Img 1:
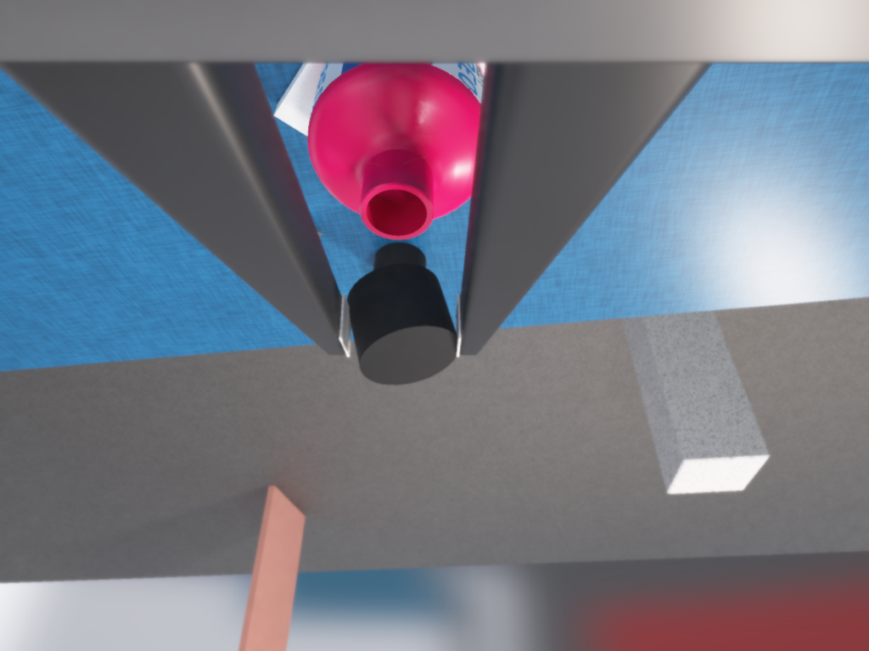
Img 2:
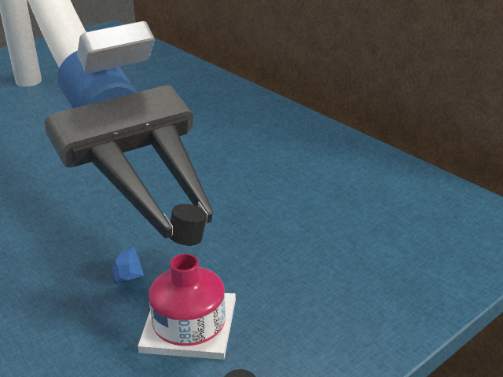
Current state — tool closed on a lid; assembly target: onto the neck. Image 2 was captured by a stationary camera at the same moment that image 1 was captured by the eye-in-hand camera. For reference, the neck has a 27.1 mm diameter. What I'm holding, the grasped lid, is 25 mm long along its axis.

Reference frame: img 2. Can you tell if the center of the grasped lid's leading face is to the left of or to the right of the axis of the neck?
right
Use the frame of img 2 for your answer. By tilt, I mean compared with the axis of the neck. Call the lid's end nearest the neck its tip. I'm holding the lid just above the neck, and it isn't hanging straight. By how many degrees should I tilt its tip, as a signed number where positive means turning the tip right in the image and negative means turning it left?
13.5°
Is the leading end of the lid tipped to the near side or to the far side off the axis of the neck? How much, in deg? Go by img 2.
4.5° to the near side
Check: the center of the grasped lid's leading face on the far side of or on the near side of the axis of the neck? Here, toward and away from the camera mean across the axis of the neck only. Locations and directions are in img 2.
near side
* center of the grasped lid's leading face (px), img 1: (394, 295)
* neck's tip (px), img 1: (396, 213)
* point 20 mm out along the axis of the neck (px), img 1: (394, 252)
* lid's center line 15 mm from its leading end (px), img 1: (403, 331)
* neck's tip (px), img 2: (184, 262)
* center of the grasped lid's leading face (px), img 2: (185, 236)
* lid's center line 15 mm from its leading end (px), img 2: (187, 222)
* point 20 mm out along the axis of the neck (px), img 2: (182, 245)
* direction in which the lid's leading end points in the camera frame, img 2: [-0.21, 0.87, 0.44]
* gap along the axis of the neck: 34.5 mm
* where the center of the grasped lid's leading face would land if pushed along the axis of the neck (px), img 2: (187, 265)
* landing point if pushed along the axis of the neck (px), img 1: (398, 225)
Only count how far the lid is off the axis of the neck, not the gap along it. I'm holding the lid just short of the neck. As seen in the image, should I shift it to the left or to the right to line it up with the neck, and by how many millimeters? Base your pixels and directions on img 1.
To the left, 0.8 mm
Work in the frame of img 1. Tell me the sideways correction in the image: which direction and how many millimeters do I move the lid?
Left, 0.8 mm
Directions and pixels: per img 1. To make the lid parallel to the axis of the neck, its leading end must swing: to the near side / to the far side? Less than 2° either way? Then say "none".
none
